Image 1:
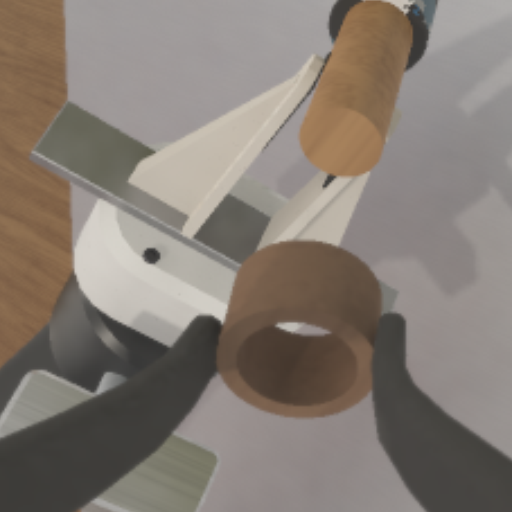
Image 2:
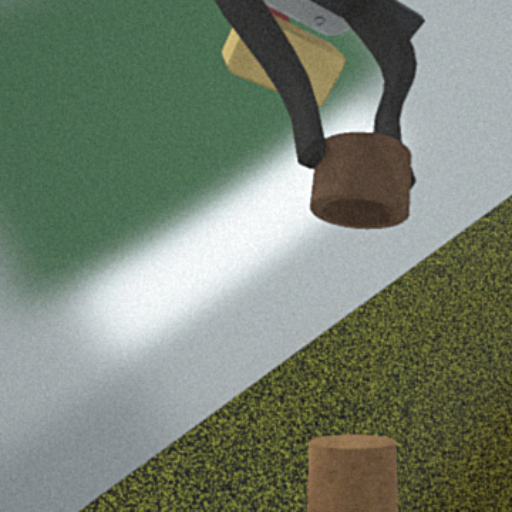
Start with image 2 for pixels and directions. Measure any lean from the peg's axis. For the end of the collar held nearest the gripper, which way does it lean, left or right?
right

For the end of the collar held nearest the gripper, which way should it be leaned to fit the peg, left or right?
left

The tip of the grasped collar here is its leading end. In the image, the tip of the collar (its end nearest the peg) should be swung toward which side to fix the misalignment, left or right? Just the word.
right

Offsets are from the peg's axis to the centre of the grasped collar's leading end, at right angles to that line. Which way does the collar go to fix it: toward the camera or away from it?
Toward the camera, 5.7 mm.

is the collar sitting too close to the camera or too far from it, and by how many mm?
too far from the camera, 5.7 mm

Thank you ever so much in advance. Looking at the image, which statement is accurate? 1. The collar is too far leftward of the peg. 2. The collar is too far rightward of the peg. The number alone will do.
2

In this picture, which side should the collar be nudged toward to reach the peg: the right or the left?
It should be nudged toward the left.

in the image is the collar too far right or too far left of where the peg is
too far right

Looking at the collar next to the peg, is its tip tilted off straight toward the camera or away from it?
Its tip is tilted off toward the camera.
